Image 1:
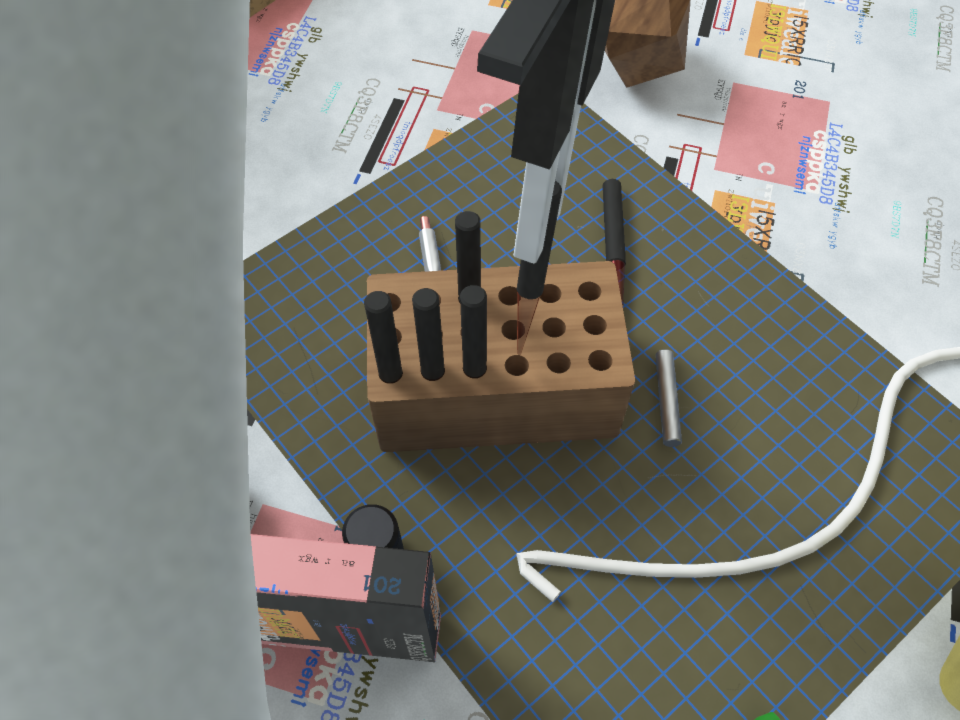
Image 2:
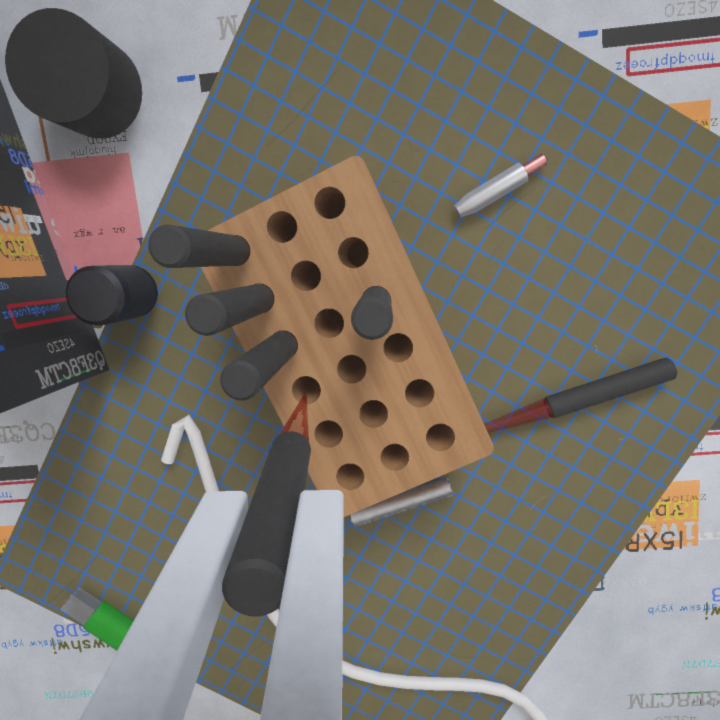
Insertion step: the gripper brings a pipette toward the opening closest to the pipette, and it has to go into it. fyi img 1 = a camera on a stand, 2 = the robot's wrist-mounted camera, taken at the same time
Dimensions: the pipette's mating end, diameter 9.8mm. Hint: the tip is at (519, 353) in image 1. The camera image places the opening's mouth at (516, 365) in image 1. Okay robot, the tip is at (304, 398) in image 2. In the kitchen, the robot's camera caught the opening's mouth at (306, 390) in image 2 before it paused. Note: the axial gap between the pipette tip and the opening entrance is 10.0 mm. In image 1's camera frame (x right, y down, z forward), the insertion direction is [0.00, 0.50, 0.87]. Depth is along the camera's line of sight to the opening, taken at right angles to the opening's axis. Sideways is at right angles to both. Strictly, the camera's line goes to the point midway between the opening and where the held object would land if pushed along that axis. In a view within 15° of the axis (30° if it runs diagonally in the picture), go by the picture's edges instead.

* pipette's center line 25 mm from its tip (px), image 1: (524, 320)
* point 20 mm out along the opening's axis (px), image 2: (297, 404)
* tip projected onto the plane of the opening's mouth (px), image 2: (308, 391)
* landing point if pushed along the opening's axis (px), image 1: (518, 364)

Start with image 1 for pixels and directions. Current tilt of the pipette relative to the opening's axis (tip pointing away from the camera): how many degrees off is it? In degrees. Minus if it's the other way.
-4

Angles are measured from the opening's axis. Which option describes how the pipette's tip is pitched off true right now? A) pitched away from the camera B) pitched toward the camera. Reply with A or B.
B

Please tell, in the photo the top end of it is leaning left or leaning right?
right

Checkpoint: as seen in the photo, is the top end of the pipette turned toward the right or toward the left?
right

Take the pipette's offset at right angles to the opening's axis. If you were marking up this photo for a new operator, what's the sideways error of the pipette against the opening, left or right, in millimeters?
Right, 0.7 mm

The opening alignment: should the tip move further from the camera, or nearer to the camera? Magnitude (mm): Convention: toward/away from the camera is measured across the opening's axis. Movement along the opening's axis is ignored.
nearer, 0.7 mm
